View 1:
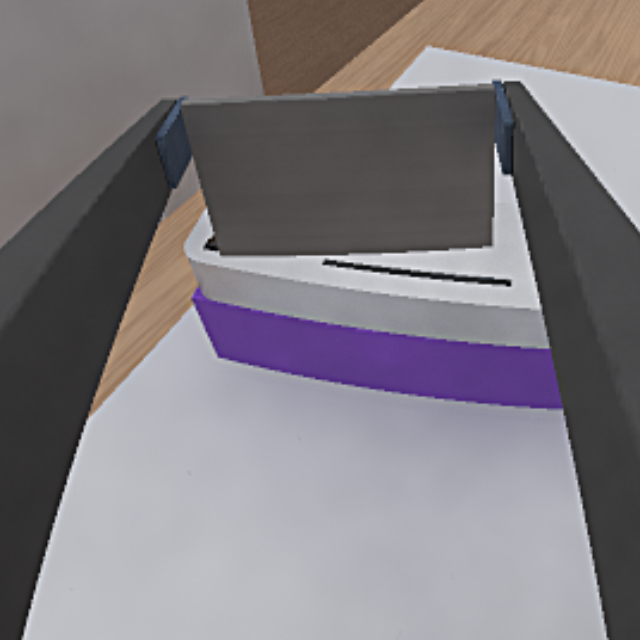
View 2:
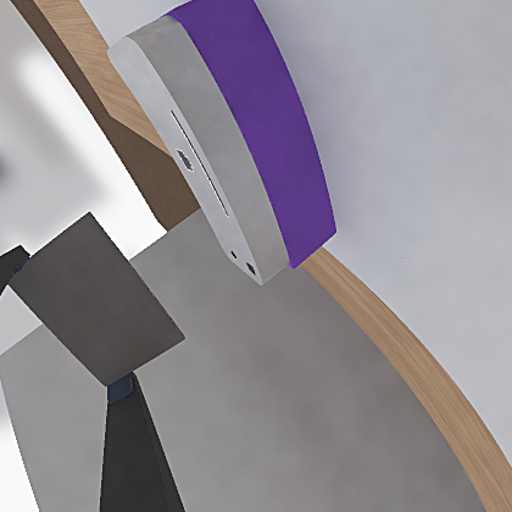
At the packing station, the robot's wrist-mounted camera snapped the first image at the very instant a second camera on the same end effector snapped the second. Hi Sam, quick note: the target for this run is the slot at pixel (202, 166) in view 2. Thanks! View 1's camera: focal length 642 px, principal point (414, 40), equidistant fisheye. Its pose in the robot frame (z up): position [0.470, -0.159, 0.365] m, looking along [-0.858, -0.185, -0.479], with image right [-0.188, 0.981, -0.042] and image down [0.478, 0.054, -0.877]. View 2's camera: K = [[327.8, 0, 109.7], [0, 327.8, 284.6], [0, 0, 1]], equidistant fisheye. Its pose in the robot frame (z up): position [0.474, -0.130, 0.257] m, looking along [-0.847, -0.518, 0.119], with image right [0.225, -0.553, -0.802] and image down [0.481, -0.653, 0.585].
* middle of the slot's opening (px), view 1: (415, 273)
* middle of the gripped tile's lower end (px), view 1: (354, 252)
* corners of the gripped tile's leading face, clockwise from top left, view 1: (224, 250), (489, 241), (491, 247), (222, 256)
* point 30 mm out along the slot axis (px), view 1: (411, 205)
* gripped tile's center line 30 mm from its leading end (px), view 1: (338, 136)
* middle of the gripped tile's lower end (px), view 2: (142, 279)
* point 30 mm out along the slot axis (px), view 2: (151, 202)
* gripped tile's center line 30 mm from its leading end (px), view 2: (75, 324)
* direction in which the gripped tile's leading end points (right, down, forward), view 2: [0.80, -0.56, -0.22]
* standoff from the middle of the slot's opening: 5.30 cm
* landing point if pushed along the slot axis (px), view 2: (257, 195)
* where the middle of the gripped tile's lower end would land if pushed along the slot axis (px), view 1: (374, 377)
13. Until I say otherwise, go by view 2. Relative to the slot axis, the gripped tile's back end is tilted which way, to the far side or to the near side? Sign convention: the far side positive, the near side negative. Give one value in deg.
+6
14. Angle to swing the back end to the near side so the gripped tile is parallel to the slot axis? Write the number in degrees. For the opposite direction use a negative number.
+6
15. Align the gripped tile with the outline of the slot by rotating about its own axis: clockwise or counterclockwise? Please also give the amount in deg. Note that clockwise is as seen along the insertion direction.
clockwise, 12°
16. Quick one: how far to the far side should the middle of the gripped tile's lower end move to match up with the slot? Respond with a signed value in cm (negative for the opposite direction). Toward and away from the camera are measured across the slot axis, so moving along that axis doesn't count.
+3.36
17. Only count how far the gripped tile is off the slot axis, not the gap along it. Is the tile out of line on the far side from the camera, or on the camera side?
On the camera side, 33.6 mm.
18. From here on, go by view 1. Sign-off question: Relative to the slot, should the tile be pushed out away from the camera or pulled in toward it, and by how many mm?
Out away from the camera, 37.5 mm
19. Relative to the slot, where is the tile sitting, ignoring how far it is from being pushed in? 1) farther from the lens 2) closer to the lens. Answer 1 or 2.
2
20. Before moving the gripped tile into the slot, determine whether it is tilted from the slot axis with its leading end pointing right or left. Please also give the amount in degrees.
0°
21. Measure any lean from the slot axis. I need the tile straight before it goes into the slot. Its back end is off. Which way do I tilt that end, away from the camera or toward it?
Toward the camera.
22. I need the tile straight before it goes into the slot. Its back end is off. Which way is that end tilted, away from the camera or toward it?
Away from the camera.
